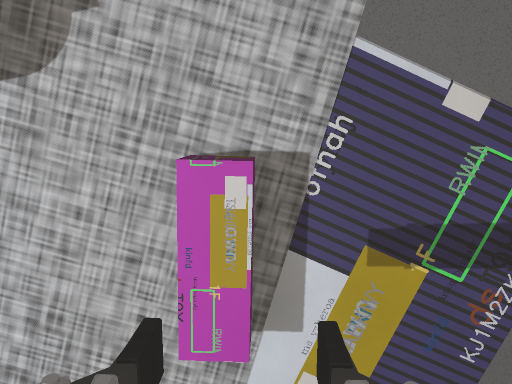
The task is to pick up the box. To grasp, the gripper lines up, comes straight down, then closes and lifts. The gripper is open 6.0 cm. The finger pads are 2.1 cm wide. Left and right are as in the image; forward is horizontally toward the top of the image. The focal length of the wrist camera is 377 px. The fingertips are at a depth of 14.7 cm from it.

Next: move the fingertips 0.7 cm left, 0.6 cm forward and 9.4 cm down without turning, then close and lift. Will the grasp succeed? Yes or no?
No
